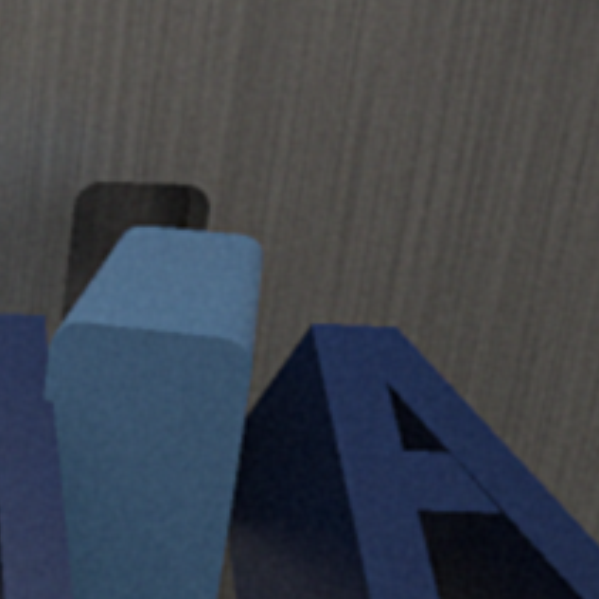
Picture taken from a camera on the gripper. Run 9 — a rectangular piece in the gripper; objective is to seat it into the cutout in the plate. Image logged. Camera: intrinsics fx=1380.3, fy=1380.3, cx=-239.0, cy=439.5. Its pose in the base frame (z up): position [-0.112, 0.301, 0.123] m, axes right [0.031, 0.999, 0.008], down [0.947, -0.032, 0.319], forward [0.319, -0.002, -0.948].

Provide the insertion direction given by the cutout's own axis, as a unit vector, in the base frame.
[0.00, 0.00, -1.00]

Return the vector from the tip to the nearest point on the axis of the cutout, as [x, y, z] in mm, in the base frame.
[-0.9, 0.2, 0.0]

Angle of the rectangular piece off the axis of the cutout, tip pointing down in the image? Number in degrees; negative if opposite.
1

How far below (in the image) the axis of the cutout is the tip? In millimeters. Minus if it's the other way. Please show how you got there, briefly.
Tip at [178, 340], cutout at [132, 287]
Gap along the axis ≈ 13.6 mm
Pushed straight in, it lands at [128, 298]
Its miss has a component of 10.7 px down in the image
Scale that way ≈ 12.1 px/mm
Offset = 10.7 / 12.1 = 0.9 mm
Final answer: 0.9

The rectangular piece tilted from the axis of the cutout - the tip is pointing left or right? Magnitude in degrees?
21° right

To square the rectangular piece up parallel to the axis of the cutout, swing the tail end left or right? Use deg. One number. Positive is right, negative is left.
21

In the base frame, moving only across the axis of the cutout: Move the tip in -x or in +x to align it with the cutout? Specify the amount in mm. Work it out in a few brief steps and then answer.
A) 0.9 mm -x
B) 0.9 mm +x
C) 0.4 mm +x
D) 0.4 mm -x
Move right ≈ 0.2 mm, along [0.03, 1.00, 0.00]
Move down in the image ≈ -0.9 mm, along [1.00, -0.03, 0.00]
x: 0.2 × 0.03 + -0.9 × 1.0 = -0.9 mm
Final answer: A
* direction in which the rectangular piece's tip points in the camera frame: [0.34, -0.29, 0.89]
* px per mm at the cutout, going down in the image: 12.1
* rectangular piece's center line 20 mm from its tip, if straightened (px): [278, 425]
